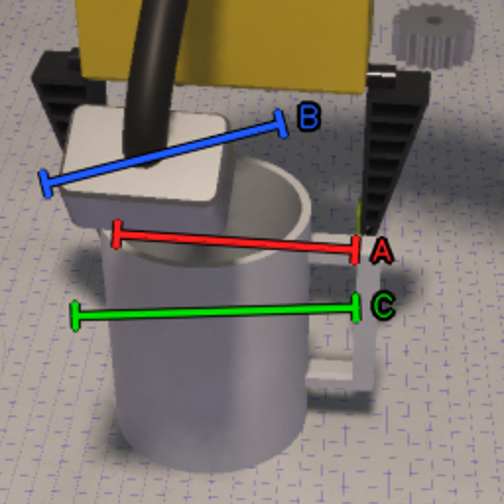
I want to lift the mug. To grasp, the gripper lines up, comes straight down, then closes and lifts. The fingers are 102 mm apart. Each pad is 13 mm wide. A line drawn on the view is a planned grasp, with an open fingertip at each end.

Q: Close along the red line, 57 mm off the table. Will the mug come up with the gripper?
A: No
